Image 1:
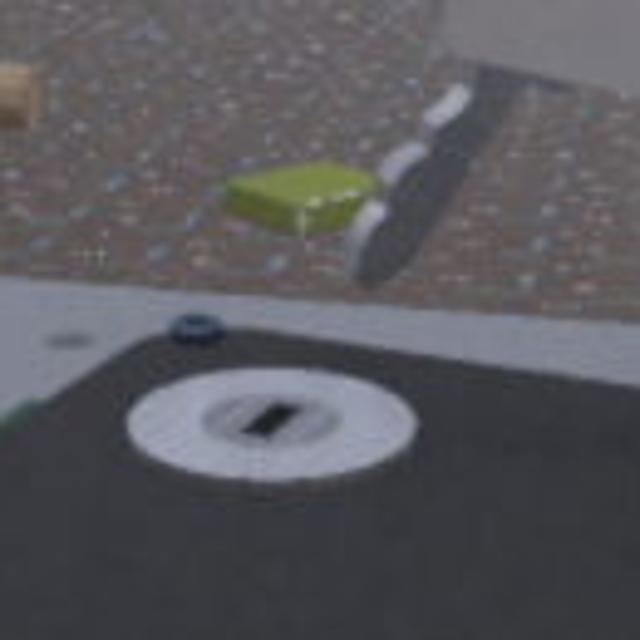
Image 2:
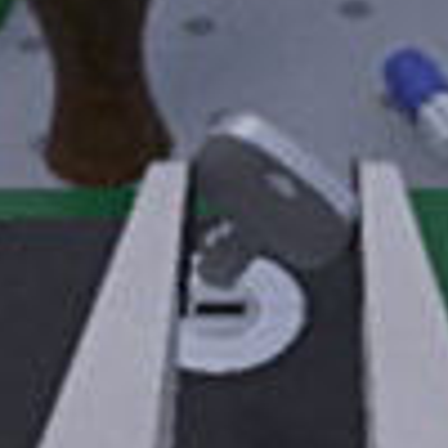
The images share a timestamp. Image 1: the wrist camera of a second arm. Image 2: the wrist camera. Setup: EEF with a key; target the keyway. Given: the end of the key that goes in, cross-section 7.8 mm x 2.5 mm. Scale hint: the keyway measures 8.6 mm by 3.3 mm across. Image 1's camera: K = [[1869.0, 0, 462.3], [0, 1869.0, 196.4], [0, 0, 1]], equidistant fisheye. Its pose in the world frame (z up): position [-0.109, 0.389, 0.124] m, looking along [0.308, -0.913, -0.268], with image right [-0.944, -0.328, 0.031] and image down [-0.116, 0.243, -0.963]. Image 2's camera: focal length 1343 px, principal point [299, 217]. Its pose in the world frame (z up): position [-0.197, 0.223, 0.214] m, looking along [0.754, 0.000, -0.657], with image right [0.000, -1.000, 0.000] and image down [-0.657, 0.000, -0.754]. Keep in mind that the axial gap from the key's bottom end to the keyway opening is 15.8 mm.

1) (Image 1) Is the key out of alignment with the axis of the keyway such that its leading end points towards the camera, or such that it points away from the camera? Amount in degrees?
Towards, 7.4°
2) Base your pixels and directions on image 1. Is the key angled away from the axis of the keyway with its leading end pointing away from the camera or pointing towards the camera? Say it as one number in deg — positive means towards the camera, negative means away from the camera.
7.4
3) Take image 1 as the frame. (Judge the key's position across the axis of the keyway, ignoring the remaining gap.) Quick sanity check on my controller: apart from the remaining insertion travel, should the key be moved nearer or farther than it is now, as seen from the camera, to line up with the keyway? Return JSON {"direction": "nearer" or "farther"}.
{"direction": "farther"}
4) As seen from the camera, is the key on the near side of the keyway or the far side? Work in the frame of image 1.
near
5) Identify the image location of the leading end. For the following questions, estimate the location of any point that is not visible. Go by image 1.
[353, 280]
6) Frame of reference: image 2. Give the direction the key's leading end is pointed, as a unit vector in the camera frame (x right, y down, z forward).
[-0.31, 0.35, 0.88]
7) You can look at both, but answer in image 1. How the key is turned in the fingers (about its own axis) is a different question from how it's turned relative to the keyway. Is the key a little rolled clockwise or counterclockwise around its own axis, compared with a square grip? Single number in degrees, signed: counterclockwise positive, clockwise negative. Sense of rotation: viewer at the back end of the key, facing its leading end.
-33.5
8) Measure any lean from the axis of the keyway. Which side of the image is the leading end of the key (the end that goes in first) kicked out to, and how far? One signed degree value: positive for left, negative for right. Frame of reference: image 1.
31.7°
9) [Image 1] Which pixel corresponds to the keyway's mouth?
[271, 420]
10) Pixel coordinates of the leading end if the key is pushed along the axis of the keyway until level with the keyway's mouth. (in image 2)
[212, 346]
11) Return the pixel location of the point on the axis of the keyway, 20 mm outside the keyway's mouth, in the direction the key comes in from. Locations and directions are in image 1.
[271, 222]
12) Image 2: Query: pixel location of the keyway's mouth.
[219, 308]
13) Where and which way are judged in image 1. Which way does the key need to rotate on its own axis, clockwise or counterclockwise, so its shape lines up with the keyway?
Counterclockwise
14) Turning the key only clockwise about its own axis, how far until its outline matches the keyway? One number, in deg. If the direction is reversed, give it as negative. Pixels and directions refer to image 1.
-29.1
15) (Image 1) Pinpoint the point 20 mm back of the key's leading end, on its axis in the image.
[471, 97]
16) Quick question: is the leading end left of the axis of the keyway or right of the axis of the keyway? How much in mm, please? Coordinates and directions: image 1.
Right, 7.7 mm
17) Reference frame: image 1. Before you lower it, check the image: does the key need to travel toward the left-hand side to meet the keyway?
Yes
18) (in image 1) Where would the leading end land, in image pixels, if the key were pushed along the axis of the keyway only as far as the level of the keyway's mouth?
[351, 437]
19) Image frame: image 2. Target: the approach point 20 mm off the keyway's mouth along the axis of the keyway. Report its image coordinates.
[214, 218]
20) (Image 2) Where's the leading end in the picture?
[207, 276]
